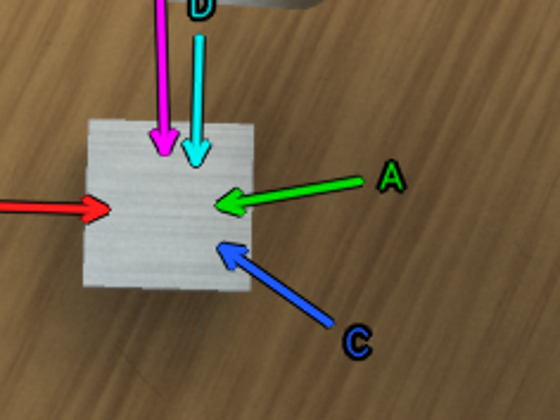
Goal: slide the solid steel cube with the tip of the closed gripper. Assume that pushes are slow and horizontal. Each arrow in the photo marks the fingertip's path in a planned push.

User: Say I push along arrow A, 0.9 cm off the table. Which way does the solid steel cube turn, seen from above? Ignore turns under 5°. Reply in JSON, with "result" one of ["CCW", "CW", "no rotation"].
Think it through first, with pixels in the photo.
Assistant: The push goes from [359, 181] to [220, 205].
In the photo, it goes mostly left.
The center of mass is at [168, 209].
The push's line passes through the center of mass.
Pushing left, through the center of mass, slides it with almost no turn.
Answer: {"result": "no rotation"}
